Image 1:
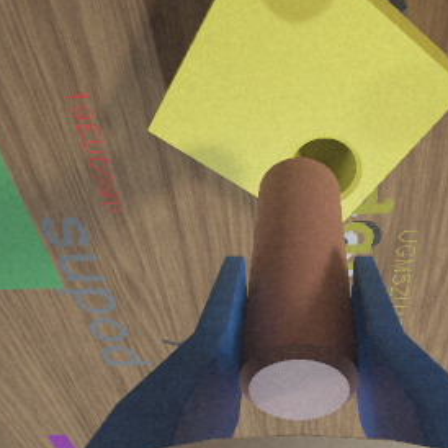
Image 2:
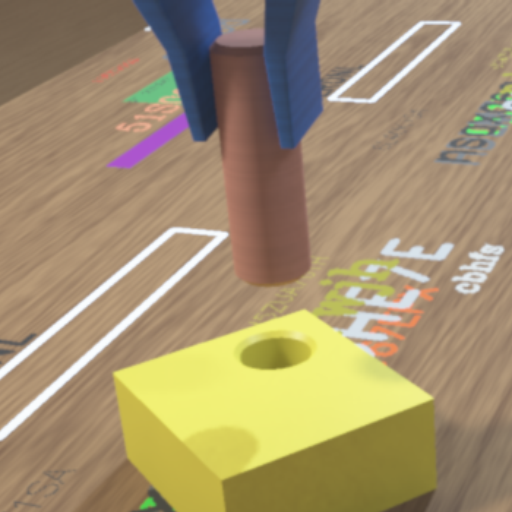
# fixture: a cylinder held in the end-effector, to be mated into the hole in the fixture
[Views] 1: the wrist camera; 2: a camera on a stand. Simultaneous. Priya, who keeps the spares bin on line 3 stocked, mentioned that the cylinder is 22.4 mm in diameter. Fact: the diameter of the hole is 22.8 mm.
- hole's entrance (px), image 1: (323, 172)
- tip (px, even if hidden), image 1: (299, 191)
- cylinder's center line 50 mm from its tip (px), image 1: (299, 318)
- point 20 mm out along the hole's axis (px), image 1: (326, 204)
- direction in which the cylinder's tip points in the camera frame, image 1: [0.00, -0.72, 0.70]
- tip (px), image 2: (273, 273)
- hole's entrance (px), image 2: (275, 349)
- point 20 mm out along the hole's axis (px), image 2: (269, 291)
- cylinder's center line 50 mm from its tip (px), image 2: (257, 106)
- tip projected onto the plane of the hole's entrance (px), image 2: (283, 371)
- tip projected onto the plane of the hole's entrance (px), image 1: (299, 137)
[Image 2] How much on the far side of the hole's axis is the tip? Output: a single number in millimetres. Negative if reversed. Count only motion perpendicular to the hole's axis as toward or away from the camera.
-14.9
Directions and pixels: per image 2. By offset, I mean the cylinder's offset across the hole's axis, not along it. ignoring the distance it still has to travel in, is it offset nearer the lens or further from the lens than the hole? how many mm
nearer the lens, 14.9 mm
